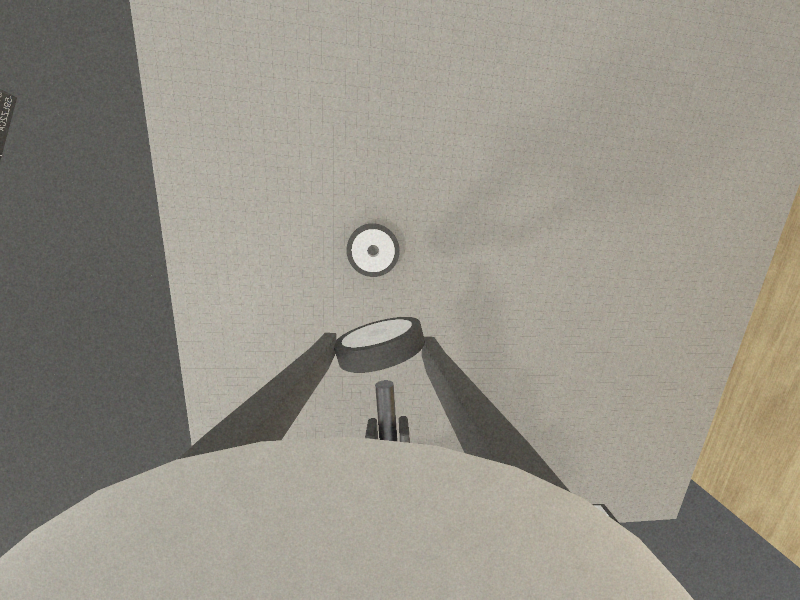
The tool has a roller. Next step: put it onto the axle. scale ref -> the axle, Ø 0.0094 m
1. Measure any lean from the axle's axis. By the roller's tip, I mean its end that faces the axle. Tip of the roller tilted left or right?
Right

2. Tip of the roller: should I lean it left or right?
Left.

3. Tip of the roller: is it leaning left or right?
Right.

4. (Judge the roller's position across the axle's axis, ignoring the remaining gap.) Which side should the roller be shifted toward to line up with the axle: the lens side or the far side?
the lens side
